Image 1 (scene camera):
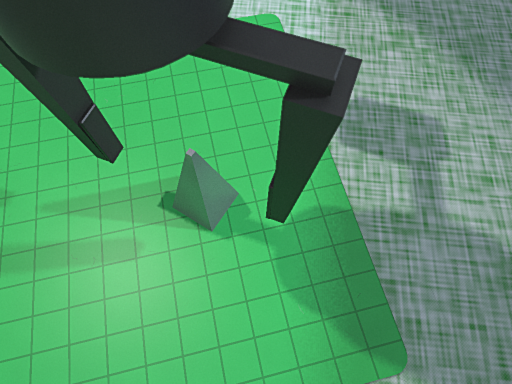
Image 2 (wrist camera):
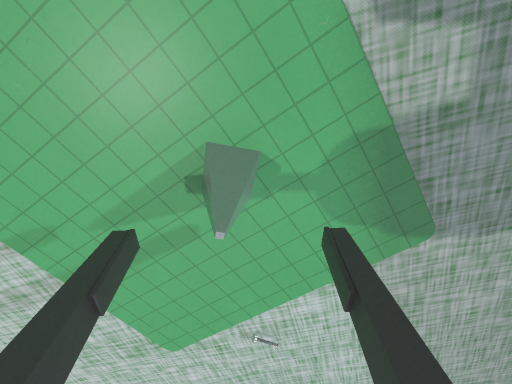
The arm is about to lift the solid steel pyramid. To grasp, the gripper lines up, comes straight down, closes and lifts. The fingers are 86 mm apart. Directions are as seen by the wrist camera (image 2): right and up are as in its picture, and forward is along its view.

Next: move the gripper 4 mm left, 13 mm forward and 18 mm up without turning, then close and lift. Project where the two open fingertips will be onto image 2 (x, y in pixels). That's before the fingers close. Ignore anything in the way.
[140, 198] and [307, 196]

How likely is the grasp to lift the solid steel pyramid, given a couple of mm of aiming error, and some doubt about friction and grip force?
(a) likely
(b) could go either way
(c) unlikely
a
